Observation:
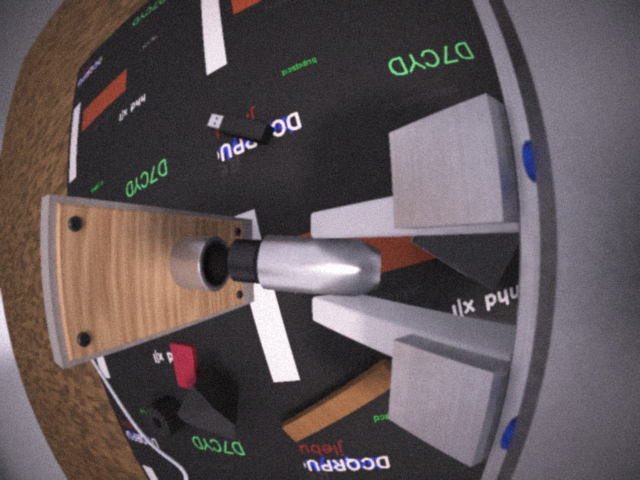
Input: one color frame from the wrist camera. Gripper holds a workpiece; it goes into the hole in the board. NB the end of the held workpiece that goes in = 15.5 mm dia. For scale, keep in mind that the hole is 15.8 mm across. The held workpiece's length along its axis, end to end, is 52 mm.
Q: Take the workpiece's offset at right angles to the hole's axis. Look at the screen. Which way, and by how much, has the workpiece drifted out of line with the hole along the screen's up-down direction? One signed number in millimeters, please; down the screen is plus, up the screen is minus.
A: -2 mm
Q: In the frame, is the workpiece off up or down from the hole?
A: up
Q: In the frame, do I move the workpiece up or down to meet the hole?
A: down
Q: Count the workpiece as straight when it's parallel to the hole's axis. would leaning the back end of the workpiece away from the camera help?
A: no
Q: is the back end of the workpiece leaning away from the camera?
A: yes
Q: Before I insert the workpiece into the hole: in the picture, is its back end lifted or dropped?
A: Dropped
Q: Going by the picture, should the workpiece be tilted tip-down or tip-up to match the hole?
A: tip-down
